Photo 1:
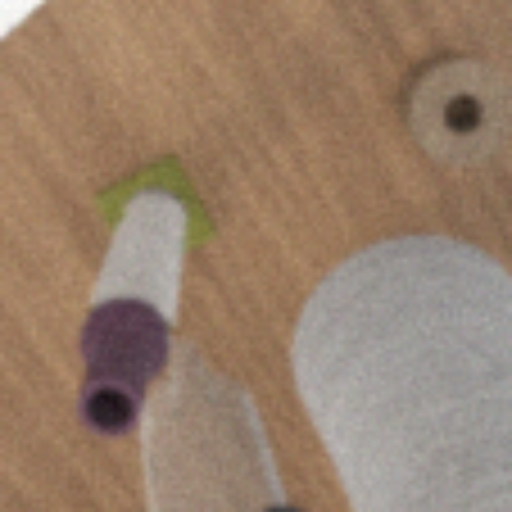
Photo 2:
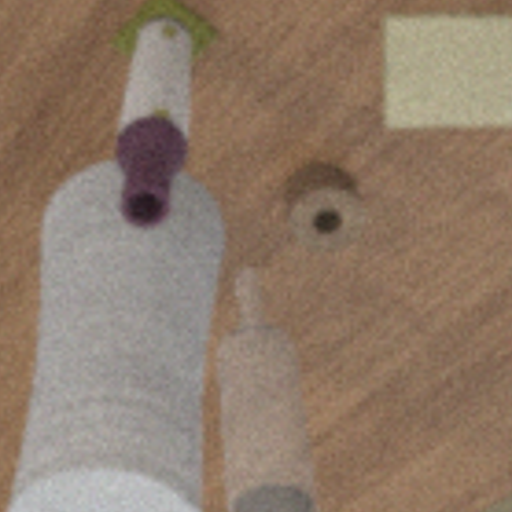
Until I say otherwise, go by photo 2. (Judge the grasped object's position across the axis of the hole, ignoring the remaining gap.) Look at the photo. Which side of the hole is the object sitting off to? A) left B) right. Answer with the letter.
B
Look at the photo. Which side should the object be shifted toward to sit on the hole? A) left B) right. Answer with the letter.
A
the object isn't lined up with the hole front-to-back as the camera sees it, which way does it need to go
forward, toward the camera
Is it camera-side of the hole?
No.
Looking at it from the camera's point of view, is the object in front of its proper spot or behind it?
behind
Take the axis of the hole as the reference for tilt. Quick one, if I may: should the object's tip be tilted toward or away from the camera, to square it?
Away
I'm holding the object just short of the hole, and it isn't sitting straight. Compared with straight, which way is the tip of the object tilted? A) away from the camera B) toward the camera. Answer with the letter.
B
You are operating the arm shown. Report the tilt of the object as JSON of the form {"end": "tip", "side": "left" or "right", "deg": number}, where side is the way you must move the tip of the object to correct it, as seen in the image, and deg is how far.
{"end": "tip", "side": "right", "deg": 2}
